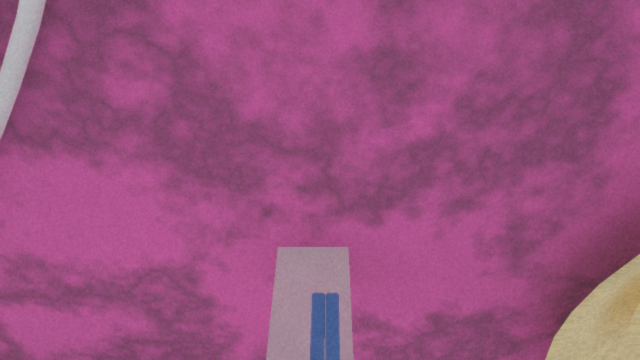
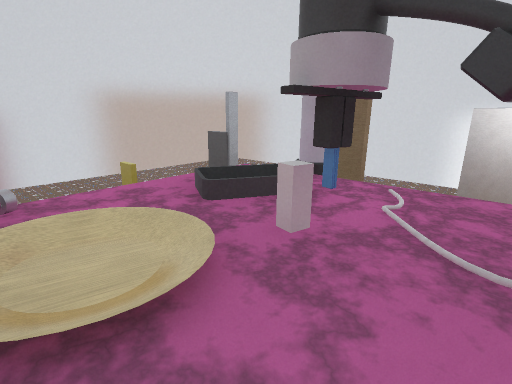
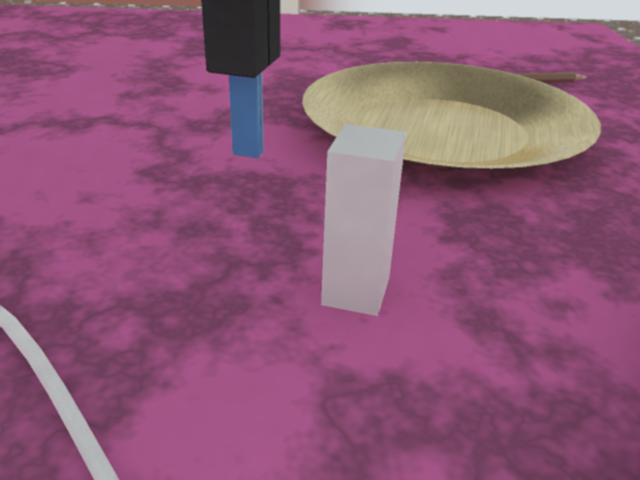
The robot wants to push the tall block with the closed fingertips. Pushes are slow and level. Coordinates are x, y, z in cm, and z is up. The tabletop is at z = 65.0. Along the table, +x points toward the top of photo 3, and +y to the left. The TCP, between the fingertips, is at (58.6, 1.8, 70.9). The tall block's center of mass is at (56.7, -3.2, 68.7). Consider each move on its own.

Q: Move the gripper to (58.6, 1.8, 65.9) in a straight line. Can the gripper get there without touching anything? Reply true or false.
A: true

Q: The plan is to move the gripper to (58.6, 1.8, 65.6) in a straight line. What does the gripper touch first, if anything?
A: Nothing

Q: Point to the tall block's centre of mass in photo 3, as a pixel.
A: (361, 222)
